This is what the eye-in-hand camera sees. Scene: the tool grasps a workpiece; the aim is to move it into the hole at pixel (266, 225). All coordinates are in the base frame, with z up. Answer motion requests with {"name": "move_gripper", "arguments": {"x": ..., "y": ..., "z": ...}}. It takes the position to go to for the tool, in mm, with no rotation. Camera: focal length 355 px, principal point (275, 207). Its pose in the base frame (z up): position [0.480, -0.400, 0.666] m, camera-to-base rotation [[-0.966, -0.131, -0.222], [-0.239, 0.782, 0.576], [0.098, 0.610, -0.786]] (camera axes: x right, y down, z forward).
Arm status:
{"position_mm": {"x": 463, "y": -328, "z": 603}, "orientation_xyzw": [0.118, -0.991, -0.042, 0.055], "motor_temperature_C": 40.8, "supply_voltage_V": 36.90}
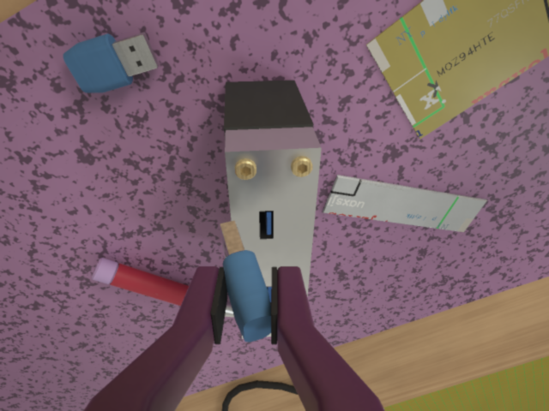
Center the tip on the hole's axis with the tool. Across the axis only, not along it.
{"name": "move_gripper", "arguments": {"x": 450, "y": -325, "z": 603}}
